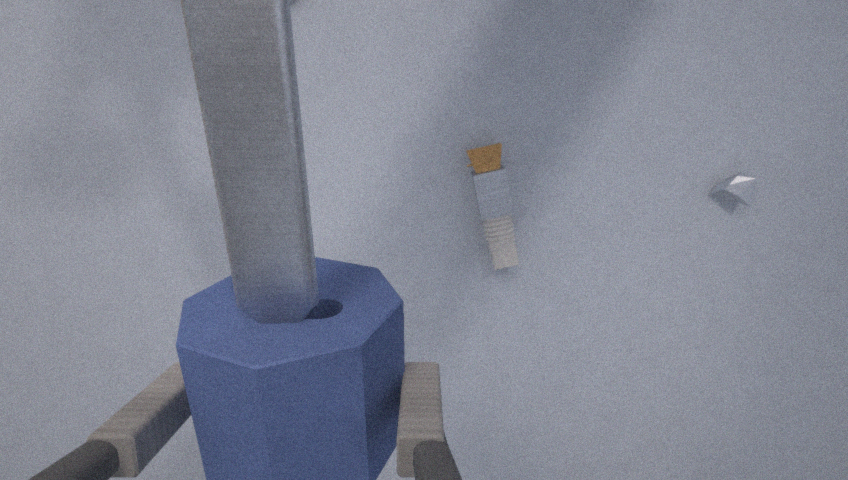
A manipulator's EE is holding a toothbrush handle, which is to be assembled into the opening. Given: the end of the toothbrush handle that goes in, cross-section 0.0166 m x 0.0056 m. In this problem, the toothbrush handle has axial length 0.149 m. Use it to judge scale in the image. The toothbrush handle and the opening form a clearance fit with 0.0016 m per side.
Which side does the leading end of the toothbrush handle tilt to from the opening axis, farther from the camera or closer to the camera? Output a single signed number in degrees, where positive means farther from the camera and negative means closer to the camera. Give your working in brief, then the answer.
If it were straight, the toothbrush handle would be seen about 61° from end-on
It's seen about 58° from end-on
Its tail end leans 61 - 58 = 3° closer to the camera, so its leading end points farther from the camera
Answer: 3
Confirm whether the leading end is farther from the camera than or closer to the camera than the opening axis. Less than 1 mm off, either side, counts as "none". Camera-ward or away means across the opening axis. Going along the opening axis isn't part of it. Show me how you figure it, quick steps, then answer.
Leading end at (280, 318), opening at (297, 308)
Gap along the axis ≈ 0.3 mm
Pushed straight in, it lands at (281, 319)
Its miss has a component of 8.4 px closer to the camera
Scale that way ≈ 2.25 px/mm
Offset = 8.4 / 2.25 = 3.7 mm
Answer: Closer
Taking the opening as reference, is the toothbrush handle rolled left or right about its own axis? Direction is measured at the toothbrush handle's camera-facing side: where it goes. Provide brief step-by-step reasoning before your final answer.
Across its leading end, its midline runs from (256, 319) to (304, 318)
Matched to the opening, that would run from (257, 318) to (304, 318)
So it's rolled about 2° right
Answer: Right
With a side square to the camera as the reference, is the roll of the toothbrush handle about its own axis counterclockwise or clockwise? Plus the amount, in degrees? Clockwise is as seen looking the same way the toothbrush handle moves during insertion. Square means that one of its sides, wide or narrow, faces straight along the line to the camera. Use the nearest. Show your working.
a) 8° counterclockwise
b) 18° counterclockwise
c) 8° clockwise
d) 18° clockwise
Across its leading end, its midline runs from (256, 319) to (304, 318)
Square to the camera, that would run from (255, 323) to (304, 314)
So it's rolled about 18° clockwise
Answer: d
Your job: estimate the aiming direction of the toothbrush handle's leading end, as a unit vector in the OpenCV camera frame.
[-0.01, 0.91, 0.41]
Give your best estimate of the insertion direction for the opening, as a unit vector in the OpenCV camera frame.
[0.00, 0.93, 0.36]
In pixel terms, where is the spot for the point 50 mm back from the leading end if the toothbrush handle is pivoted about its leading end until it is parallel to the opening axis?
(248, 63)
